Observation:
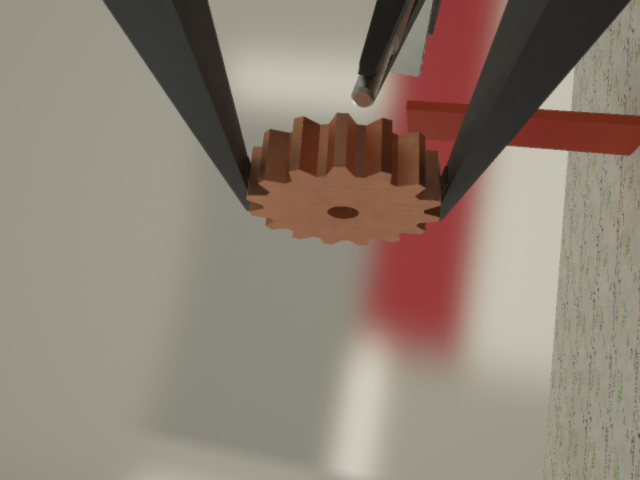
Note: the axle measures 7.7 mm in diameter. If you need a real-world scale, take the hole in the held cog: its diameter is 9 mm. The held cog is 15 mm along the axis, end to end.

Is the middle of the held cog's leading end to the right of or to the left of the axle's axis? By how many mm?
right, 2.3 mm

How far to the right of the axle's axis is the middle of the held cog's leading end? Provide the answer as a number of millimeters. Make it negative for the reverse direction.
2.3

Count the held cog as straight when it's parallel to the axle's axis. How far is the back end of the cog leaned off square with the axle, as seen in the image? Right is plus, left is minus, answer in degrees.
15°

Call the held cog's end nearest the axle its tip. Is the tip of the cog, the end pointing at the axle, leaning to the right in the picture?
No

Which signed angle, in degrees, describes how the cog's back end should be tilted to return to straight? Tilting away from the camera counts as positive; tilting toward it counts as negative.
-17°

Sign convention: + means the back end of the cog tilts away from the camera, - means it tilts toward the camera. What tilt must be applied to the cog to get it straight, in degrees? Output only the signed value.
-17

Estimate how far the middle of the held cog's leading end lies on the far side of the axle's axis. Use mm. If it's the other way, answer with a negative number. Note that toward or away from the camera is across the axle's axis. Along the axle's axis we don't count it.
4.6
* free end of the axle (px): [362, 99]
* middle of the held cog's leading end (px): [345, 165]
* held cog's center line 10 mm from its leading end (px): [343, 196]
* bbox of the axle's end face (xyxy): [353, 91, 371, 106]
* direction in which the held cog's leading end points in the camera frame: [0.06, -0.93, 0.36]
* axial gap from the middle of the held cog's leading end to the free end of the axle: 25.7 mm
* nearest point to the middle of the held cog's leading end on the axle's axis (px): [342, 151]
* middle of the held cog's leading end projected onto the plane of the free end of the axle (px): [364, 113]
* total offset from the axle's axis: 5.2 mm
